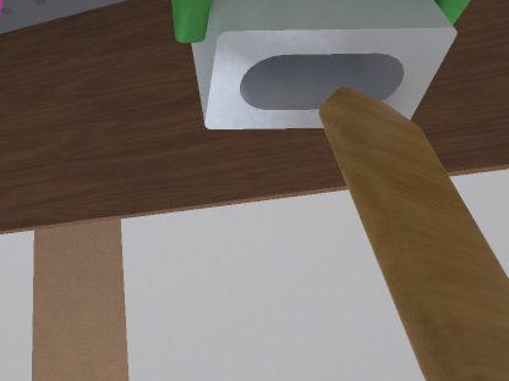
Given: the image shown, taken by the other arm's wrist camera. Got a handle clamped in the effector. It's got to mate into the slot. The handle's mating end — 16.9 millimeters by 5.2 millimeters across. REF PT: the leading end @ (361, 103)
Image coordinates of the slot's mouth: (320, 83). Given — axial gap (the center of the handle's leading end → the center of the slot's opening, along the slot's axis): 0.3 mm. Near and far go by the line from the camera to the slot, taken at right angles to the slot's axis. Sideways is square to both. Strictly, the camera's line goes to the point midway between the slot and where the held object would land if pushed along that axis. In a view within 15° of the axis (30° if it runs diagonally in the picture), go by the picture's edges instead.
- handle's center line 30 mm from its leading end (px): (461, 306)
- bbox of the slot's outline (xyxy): [239, 53, 404, 110]
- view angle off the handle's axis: 49°
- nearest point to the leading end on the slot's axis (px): (321, 84)
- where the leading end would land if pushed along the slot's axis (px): (360, 102)
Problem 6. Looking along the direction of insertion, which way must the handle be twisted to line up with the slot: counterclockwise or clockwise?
counterclockwise
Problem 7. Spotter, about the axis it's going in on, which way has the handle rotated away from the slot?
Clockwise
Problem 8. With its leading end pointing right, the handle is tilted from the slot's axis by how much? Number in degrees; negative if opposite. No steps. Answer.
-1
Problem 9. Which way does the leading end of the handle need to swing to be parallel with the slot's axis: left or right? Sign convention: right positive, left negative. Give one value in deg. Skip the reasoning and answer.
1
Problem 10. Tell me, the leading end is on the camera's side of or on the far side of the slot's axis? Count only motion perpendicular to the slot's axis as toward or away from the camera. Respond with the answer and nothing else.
far side
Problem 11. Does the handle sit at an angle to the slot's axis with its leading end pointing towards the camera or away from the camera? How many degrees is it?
away, 2°
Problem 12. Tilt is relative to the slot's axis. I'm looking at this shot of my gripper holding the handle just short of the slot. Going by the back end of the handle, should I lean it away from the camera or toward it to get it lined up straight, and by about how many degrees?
Away from the camera, 2°
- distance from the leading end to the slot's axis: 0.77 cm
